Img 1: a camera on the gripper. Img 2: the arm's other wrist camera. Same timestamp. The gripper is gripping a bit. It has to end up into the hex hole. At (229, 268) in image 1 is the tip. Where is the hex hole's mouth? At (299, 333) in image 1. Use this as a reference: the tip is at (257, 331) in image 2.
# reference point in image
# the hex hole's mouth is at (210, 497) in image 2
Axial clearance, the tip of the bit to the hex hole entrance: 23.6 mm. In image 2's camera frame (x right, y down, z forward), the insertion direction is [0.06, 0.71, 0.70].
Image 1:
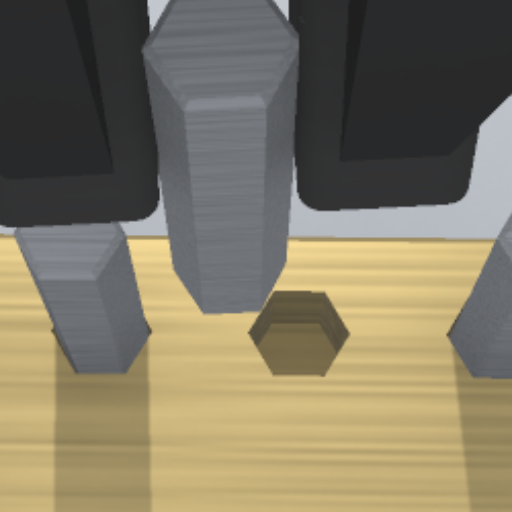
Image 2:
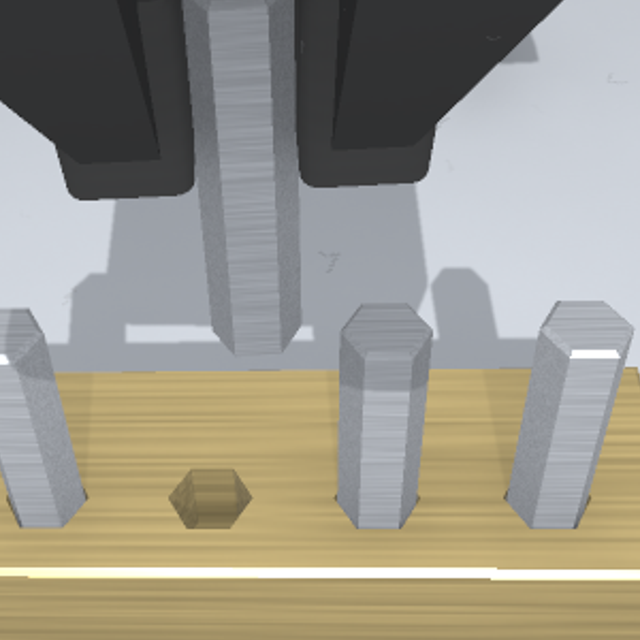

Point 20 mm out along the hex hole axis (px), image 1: (307, 260)
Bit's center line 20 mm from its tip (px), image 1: (226, 164)
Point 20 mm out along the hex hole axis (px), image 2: (195, 373)
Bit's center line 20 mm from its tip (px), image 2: (246, 160)
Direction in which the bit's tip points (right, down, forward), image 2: [0.06, 0.71, 0.70]
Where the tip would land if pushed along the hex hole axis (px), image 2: (266, 483)
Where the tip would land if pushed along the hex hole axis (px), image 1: (232, 353)
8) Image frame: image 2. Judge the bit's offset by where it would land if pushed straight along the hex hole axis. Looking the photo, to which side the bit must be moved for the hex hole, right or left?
Left
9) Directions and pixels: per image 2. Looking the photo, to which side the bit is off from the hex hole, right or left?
Right
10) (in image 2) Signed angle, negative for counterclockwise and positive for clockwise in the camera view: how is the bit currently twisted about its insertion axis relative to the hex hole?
-4°
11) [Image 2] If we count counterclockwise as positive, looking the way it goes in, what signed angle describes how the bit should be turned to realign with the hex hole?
-4°
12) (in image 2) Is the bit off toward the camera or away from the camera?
away from the camera
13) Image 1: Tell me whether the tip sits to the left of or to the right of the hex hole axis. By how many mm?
Left, 6.0 mm
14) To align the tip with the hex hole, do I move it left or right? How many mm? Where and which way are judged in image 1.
Right, 6.0 mm
